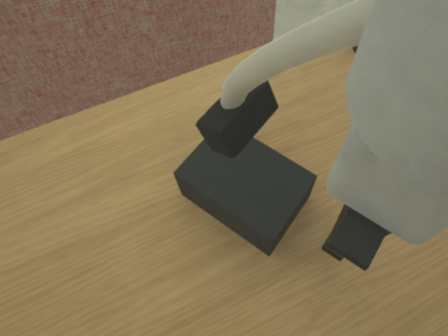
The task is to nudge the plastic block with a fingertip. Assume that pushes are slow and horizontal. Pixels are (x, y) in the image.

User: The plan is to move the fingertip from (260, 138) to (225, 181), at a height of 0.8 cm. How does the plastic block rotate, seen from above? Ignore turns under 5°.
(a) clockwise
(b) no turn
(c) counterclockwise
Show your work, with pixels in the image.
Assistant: In the image, it goes mostly down.
The center of mass is at (245, 185). Projected to the push's height, it's at (245, 192).
The push's line passes left of the center of mass.
Pushing down, left of the center of mass, turns it counterclockwise.
Answer: c
